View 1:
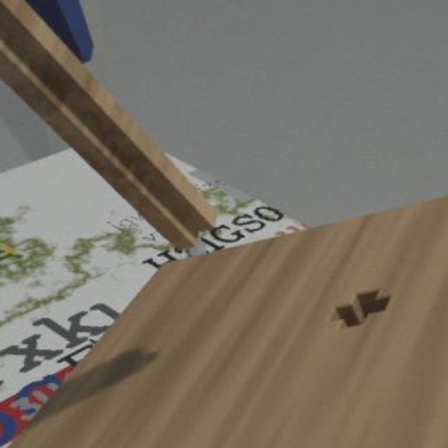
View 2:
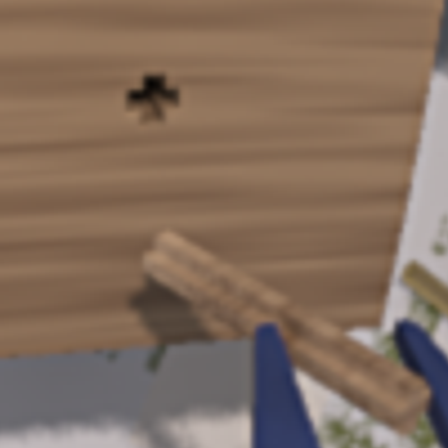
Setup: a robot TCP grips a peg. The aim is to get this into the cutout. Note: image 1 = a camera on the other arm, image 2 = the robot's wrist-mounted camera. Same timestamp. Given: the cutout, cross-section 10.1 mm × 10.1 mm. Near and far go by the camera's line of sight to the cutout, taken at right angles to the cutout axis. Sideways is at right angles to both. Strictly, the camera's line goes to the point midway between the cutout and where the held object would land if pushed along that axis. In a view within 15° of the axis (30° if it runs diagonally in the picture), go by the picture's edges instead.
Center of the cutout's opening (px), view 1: [358, 308]
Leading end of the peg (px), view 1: [191, 225]
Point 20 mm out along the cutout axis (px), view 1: [307, 199]
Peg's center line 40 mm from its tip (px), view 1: [18, 47]
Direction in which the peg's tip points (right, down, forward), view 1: [0.33, 0.50, 0.80]
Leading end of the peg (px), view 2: [161, 255]
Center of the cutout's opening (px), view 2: [153, 100]
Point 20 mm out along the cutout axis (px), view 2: [183, 145]
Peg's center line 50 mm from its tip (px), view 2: [367, 380]
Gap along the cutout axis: 20 mm
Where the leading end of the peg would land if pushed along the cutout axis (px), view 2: [136, 204]
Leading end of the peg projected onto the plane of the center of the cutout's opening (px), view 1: [245, 325]
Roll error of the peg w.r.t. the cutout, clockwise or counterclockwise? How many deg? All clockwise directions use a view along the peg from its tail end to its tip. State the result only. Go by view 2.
Counterclockwise, 2°
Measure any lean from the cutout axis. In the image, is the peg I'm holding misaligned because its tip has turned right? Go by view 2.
No
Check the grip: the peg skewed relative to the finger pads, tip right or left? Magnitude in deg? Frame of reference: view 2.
Left, 33°
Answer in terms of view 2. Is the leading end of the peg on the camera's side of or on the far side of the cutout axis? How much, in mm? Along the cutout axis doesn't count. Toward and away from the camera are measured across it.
Far side, 18 mm
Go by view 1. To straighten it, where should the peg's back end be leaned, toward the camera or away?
It should be leaned away from the camera.
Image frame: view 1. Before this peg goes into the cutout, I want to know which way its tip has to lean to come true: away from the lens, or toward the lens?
Toward the lens
